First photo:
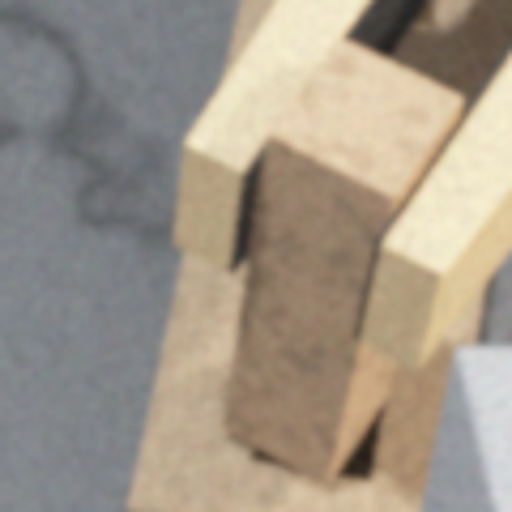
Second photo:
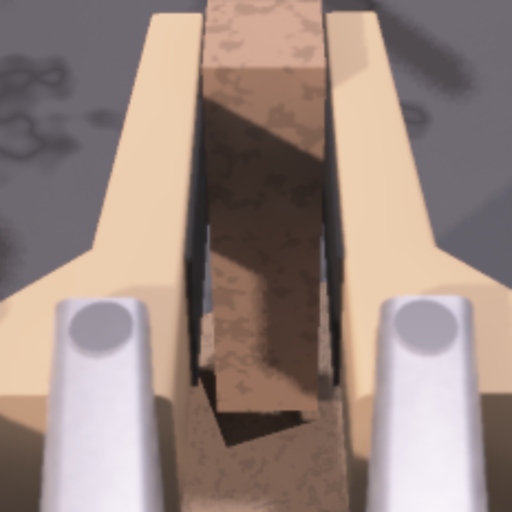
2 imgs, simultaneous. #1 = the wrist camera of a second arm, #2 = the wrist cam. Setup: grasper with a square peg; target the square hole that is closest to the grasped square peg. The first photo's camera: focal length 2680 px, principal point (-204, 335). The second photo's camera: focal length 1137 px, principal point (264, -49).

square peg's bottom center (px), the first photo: (304, 412)

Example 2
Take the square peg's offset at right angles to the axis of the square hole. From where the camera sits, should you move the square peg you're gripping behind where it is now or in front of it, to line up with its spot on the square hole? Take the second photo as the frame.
In front
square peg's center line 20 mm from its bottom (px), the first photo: (326, 304)
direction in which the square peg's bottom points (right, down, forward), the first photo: [0.06, 0.52, 0.85]
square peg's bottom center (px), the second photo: (267, 369)
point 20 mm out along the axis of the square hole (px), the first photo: (336, 310)
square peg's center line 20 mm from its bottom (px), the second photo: (266, 248)

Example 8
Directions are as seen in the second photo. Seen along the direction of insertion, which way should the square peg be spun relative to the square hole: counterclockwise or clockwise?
It should be spun counterclockwise.

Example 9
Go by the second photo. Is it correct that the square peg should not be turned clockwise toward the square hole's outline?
Yes
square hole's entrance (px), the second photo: (257, 392)
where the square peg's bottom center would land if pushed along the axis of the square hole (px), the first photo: (302, 424)
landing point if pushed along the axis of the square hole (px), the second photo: (266, 383)
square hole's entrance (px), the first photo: (319, 419)
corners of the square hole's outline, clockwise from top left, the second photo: (195, 367), (285, 342), (322, 418), (226, 448)

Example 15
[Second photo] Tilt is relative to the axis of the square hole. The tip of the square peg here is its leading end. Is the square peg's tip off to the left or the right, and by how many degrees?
The right, 2°

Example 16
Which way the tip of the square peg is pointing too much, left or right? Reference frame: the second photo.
It points too much to the right.
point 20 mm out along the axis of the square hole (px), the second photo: (260, 271)
